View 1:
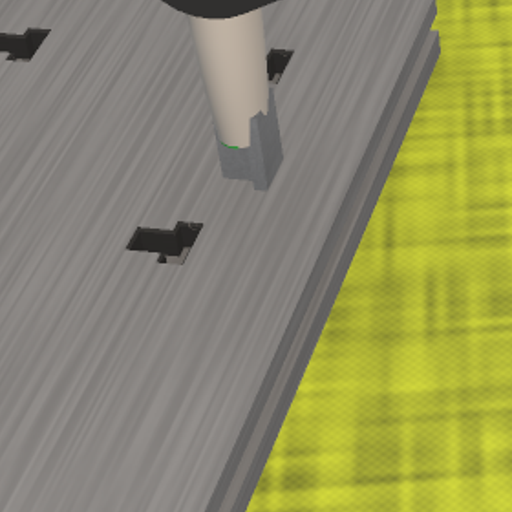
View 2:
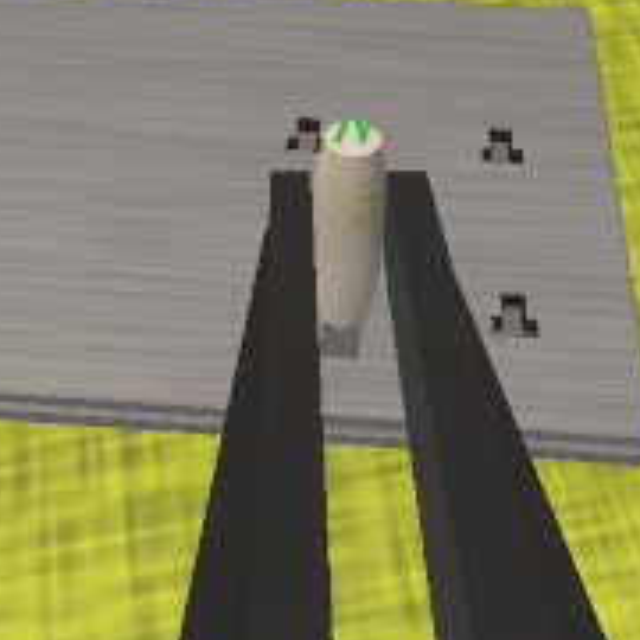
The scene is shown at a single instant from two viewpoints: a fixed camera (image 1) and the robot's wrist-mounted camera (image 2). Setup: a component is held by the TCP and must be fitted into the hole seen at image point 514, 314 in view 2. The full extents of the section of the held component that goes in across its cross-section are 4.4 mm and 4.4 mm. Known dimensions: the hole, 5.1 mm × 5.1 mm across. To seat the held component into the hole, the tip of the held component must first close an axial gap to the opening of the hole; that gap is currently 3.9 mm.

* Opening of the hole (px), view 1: [257, 64]
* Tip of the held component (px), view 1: [251, 173]
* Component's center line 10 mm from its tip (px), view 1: [236, 80]
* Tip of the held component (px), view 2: [340, 340]
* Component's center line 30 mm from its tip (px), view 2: [349, 194]
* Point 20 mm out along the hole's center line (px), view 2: [536, 224]
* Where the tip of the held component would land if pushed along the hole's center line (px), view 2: [339, 355]
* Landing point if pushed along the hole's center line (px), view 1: [257, 208]
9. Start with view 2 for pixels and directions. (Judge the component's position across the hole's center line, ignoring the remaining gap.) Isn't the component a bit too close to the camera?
Yes
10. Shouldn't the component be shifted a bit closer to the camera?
No
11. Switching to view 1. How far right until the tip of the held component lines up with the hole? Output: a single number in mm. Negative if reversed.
2.1
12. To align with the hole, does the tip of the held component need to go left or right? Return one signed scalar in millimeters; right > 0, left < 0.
2.1
